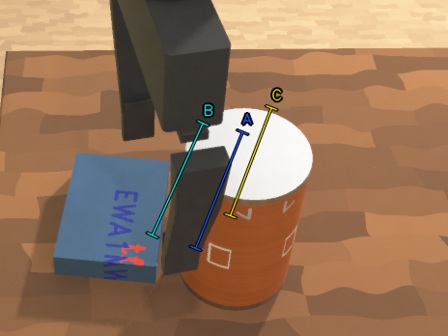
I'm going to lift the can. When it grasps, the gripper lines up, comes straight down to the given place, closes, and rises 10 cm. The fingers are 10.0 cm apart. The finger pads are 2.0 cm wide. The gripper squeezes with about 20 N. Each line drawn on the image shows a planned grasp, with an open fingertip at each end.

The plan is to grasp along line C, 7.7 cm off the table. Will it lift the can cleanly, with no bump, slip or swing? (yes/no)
no
